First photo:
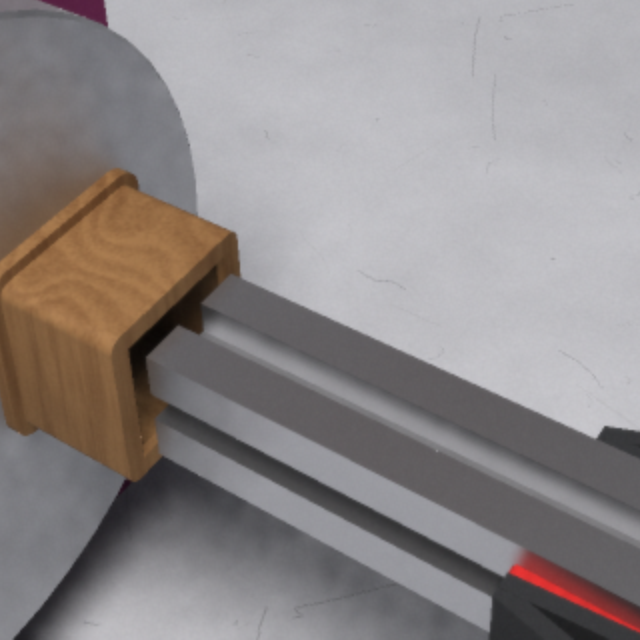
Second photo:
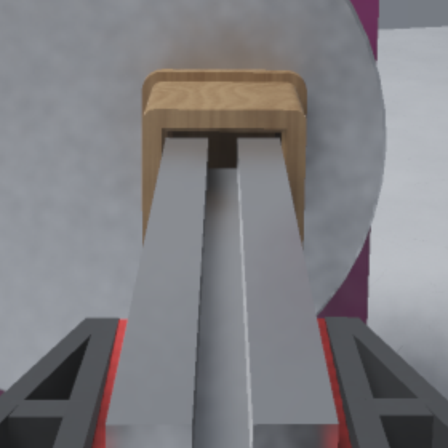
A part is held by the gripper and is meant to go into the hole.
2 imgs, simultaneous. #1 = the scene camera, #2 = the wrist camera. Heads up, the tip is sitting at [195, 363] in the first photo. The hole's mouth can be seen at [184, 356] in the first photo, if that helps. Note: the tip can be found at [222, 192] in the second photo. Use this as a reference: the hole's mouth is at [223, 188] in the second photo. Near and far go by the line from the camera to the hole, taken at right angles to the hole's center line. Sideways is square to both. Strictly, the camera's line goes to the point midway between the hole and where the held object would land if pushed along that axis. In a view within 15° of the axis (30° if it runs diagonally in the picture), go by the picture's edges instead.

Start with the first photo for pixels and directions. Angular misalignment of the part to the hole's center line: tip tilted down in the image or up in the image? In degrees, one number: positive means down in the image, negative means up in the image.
0

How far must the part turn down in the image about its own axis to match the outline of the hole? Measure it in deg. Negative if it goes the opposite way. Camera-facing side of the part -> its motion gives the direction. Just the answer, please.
0

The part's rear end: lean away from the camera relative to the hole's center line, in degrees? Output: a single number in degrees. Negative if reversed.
0

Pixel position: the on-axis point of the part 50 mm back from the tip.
[494, 511]

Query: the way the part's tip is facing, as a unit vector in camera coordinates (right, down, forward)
[-0.82, -0.29, 0.49]

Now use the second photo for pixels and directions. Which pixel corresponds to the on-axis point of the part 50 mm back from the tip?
[221, 335]

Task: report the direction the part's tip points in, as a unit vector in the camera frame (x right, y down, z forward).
[-0.02, -0.16, 0.99]

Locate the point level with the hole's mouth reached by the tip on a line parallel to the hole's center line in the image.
[222, 188]

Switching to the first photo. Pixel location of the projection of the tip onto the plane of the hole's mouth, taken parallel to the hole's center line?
[183, 357]
